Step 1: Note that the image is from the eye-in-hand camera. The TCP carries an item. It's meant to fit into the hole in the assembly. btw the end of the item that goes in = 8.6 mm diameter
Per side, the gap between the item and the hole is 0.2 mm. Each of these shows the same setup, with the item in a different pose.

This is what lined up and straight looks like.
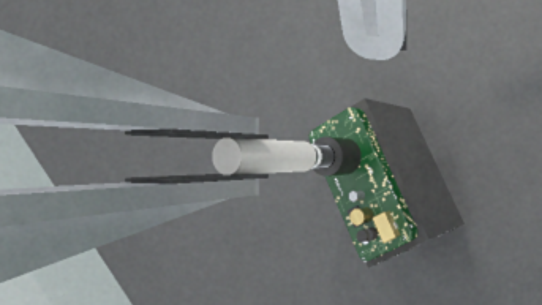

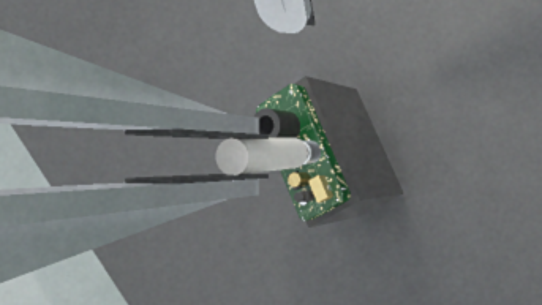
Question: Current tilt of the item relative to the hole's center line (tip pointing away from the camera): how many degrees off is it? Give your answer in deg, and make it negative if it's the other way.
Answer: 9
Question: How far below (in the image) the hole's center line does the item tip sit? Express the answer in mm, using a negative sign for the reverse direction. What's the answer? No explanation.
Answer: 9.7
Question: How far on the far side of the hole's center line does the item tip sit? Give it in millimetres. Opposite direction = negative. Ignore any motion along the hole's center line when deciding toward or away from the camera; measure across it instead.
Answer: -31.9
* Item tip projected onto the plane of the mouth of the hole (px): (327, 152)

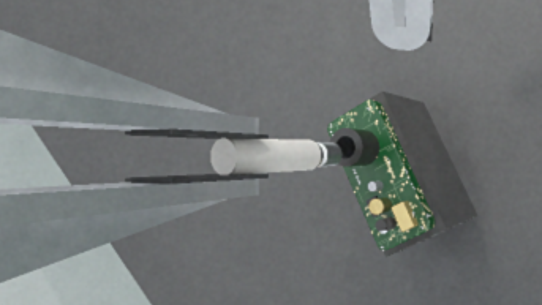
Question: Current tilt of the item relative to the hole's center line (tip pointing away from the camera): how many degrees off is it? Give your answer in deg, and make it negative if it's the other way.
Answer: -5
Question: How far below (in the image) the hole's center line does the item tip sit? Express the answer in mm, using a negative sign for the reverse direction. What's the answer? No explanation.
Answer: 2.9
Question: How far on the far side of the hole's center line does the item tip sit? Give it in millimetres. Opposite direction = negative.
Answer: 0.9
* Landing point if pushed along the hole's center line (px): (343, 154)

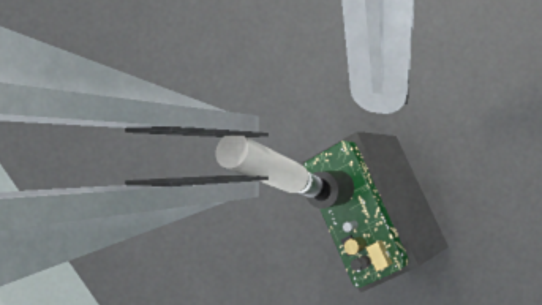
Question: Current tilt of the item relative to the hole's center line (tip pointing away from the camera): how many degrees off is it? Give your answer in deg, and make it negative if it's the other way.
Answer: 5
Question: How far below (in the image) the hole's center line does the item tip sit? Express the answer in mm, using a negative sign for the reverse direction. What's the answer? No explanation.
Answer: -1.9
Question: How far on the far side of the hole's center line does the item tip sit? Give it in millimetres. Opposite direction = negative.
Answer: -1.5
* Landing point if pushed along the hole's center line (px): (323, 184)

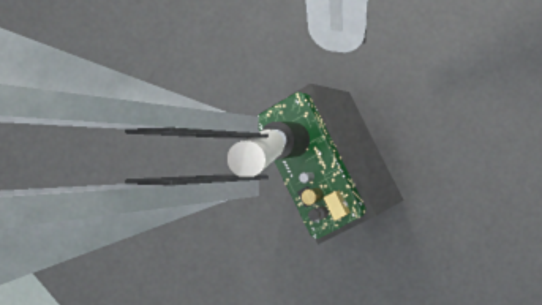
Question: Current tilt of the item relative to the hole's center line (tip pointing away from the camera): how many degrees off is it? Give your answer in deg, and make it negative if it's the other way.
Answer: 19
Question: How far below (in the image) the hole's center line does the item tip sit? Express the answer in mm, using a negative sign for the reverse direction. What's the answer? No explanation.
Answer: 0.0
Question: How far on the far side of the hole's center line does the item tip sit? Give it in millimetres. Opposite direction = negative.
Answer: -1.8
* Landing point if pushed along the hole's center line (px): (280, 140)
